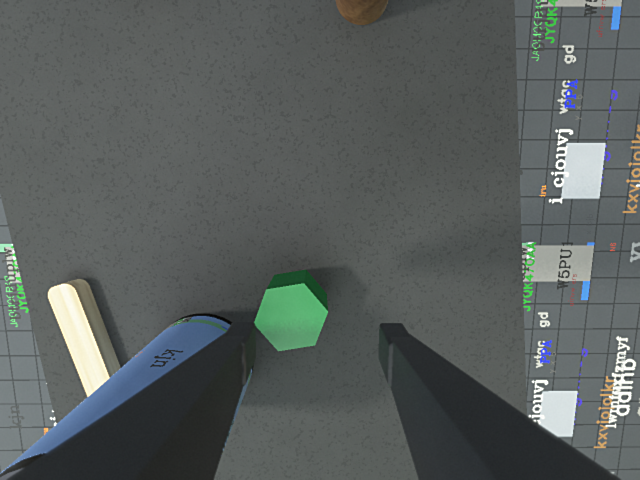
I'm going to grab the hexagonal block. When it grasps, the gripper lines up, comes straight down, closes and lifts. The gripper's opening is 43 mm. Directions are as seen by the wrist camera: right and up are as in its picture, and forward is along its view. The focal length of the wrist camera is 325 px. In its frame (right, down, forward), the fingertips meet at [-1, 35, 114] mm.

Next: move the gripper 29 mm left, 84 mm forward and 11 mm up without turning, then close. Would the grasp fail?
Yes.
